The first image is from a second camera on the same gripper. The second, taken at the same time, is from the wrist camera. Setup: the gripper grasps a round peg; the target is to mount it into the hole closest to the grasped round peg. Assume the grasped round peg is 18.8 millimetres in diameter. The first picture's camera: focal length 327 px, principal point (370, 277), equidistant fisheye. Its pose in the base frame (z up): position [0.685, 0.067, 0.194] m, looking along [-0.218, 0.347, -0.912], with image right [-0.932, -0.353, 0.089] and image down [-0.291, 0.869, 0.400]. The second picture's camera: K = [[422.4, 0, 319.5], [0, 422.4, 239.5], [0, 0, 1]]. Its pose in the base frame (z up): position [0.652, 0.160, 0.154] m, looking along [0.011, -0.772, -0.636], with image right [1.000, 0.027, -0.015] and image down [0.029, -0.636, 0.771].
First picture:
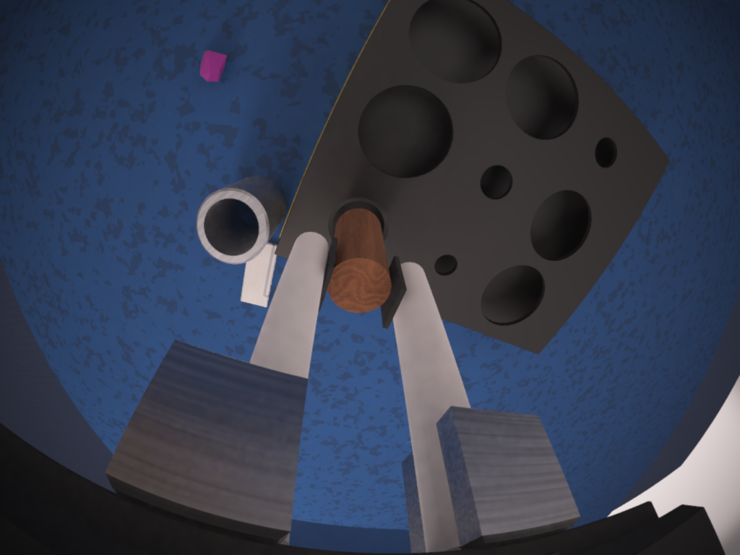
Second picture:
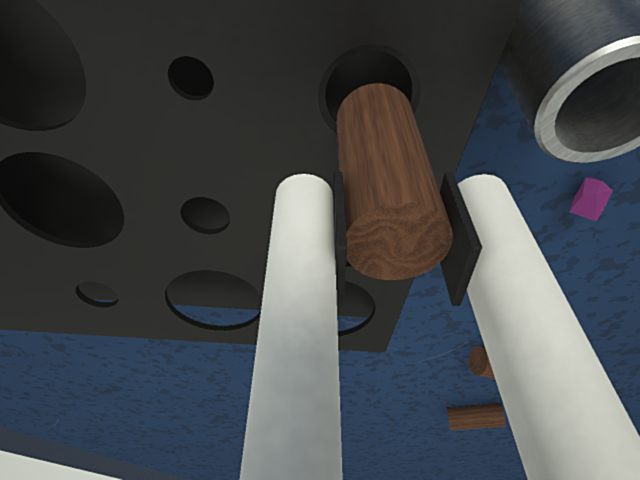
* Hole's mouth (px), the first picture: (358, 226)
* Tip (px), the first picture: (358, 229)
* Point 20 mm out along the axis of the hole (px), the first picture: (358, 245)
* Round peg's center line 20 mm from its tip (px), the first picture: (358, 250)
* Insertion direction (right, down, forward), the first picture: [-0.04, -0.50, 0.87]
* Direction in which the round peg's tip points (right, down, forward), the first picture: [-0.04, -0.50, 0.87]
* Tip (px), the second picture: (374, 120)
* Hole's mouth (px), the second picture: (369, 97)
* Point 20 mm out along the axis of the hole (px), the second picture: (376, 136)
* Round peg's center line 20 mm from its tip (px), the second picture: (382, 164)
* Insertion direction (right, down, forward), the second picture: [0.00, -0.69, 0.73]
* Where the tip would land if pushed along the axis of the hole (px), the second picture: (371, 104)
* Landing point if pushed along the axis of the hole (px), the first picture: (358, 222)

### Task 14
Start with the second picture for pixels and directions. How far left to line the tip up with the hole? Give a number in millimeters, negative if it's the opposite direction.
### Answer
+0.2

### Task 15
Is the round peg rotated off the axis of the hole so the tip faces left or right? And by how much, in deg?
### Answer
0°

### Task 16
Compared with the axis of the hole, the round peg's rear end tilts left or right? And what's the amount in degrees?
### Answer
0°

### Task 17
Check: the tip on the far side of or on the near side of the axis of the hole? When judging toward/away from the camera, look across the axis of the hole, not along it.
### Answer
Far side

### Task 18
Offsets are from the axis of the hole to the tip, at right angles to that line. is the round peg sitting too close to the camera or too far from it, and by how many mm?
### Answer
too far from the camera, 2.0 mm

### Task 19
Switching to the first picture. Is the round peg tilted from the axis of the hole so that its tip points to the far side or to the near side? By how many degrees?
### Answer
0°
